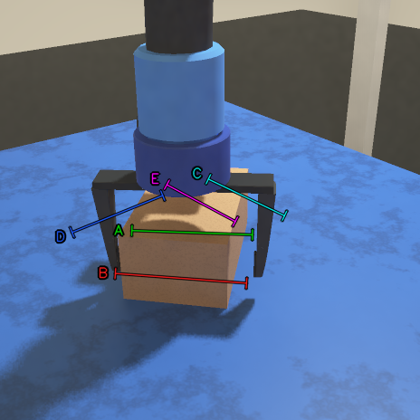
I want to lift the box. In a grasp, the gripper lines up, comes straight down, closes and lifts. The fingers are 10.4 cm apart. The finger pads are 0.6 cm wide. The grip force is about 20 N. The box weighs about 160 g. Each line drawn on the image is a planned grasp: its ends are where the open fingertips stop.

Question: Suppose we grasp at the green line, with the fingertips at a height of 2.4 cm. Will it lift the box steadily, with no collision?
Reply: Yes
